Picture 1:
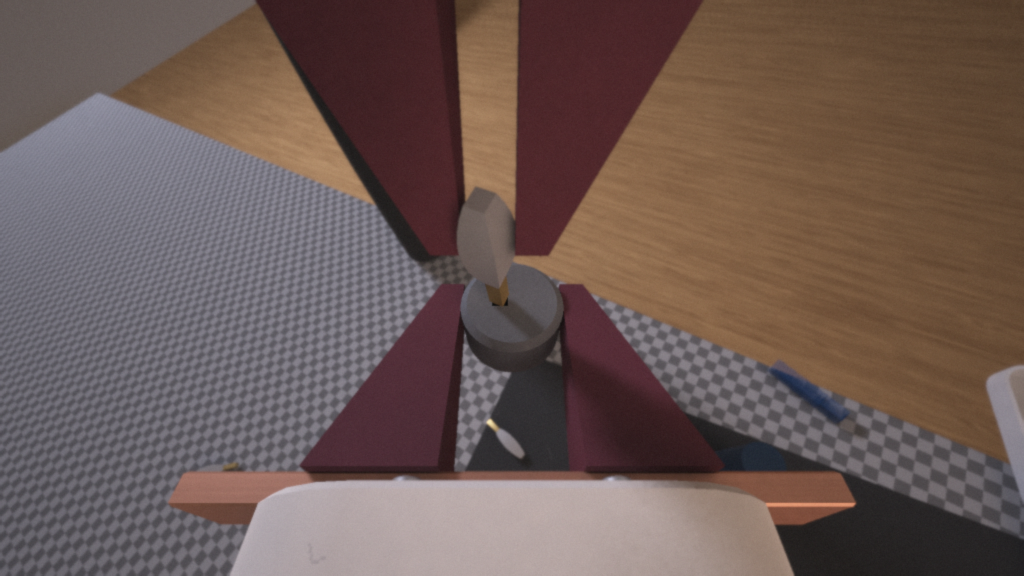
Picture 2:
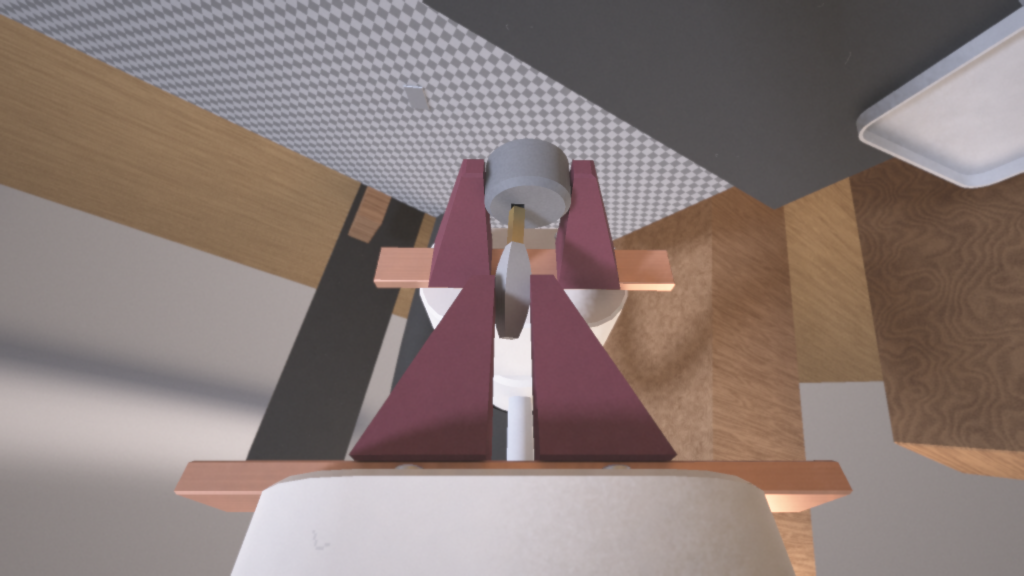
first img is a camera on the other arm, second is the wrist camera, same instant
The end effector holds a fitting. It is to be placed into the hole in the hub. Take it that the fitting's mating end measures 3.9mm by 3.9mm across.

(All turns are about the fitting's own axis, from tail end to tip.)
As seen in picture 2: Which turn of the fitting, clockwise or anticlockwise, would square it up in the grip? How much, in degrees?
anticlockwise, 25°

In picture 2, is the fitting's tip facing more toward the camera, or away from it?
away

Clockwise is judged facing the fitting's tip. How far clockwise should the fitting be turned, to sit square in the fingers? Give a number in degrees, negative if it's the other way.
+25
